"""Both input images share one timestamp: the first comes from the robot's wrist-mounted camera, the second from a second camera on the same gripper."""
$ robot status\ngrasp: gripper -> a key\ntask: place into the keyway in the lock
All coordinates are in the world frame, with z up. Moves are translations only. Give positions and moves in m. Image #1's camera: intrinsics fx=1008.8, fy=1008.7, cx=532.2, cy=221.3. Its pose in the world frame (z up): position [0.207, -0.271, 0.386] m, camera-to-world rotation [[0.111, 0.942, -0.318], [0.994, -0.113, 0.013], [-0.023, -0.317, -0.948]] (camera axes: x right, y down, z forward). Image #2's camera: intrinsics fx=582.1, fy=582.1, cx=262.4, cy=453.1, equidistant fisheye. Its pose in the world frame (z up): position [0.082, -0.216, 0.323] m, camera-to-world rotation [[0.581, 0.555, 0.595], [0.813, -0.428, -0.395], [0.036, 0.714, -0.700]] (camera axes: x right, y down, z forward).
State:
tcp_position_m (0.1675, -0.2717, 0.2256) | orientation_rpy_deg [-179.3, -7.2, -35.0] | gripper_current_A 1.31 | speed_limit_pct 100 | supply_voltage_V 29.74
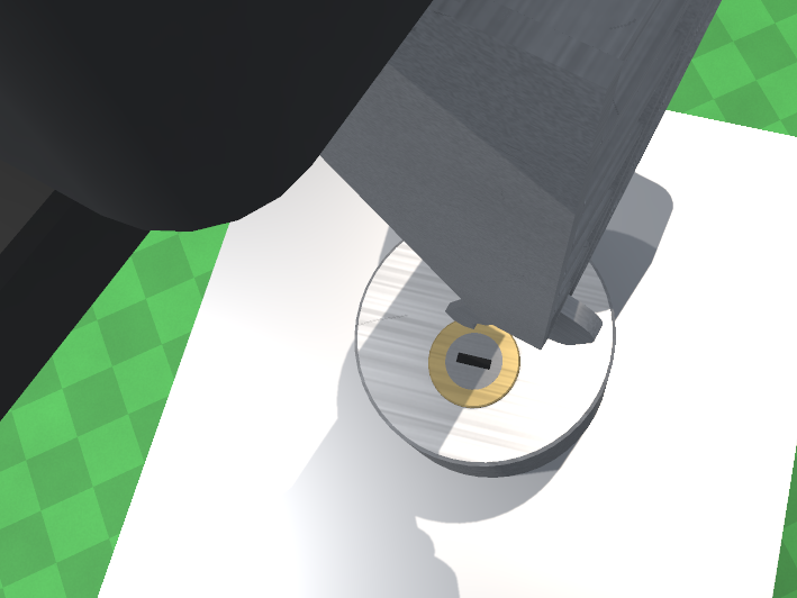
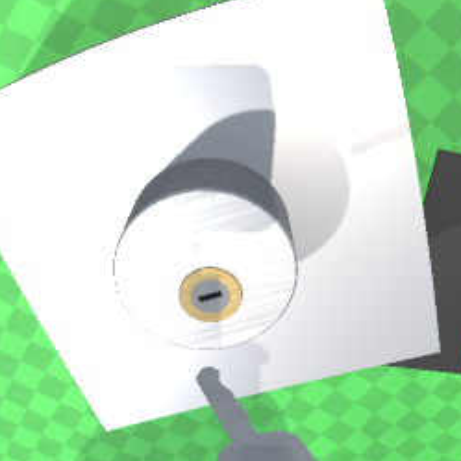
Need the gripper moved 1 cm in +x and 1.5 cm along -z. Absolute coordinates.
(0.1775, -0.2717, 0.2106)
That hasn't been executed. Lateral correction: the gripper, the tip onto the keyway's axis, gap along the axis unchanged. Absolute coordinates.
(0.1678, -0.2725, 0.2256)
